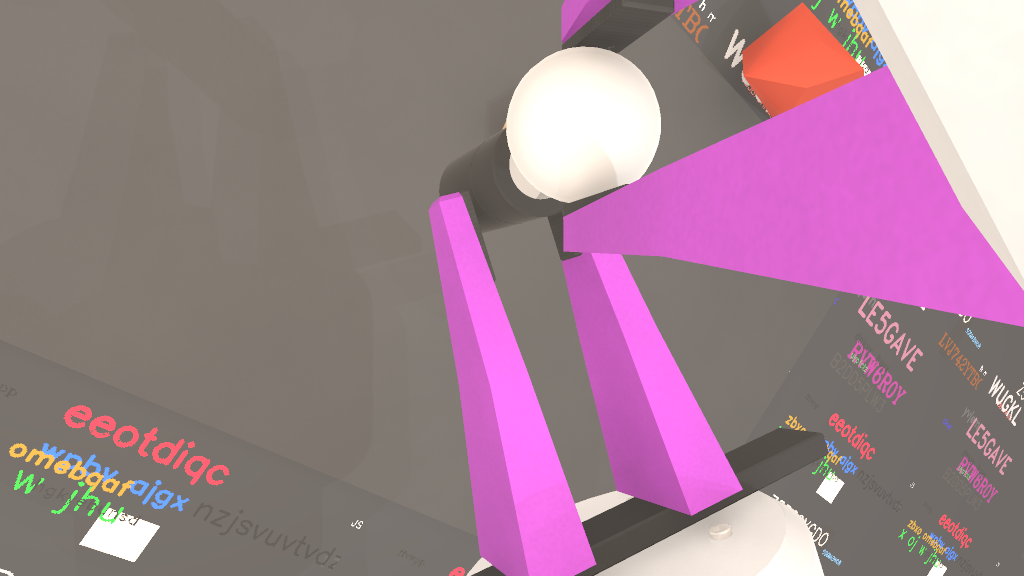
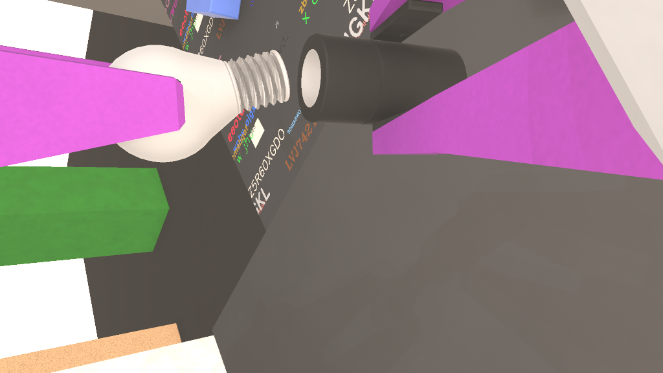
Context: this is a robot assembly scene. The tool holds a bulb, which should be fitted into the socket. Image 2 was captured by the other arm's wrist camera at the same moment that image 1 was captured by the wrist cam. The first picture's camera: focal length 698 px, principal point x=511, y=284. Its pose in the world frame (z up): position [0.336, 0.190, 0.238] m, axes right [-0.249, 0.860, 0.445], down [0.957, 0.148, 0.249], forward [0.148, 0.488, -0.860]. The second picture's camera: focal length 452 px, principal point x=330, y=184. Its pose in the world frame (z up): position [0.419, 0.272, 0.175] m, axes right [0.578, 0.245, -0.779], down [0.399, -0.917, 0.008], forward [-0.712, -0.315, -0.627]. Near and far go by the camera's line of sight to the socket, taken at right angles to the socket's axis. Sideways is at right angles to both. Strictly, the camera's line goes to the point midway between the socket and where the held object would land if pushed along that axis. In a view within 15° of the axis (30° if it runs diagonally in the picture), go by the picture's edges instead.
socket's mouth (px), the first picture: x=539, y=166
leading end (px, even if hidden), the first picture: x=555, y=161
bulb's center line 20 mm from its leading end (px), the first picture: x=575, y=137
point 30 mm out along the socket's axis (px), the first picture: x=616, y=134
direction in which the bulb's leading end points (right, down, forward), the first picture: [-0.10, 0.03, 0.99]
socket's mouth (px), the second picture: x=310, y=78
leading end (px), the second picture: x=281, y=75
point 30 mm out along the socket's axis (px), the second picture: x=173, y=68
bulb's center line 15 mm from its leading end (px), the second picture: x=215, y=91
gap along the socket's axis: 7.1 mm
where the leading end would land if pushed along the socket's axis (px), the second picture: x=311, y=77
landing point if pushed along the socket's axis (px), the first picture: x=540, y=168

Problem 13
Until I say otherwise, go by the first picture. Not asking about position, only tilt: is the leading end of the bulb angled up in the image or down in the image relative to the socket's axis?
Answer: down

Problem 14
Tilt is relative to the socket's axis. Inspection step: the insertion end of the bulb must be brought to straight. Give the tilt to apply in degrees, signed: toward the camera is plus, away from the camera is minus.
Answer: 15°

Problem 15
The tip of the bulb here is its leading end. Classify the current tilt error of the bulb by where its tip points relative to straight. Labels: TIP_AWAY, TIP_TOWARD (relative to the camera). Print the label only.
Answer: TIP_AWAY

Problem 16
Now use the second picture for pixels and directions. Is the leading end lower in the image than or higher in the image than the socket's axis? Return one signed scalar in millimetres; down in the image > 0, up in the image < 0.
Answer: -0.2

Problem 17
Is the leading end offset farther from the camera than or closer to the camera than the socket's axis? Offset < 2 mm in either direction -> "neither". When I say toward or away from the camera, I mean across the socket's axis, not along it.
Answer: neither

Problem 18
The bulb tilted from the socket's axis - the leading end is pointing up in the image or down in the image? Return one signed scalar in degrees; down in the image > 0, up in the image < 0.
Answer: -17

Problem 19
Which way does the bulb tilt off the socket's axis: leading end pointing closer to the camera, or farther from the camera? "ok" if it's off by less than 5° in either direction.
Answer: ok
